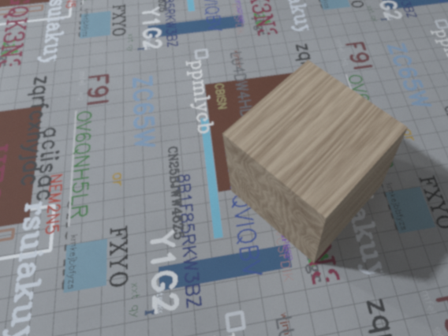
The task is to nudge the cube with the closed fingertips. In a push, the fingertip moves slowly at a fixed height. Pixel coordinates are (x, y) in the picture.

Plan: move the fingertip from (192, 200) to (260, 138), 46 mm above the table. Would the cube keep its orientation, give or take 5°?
No.
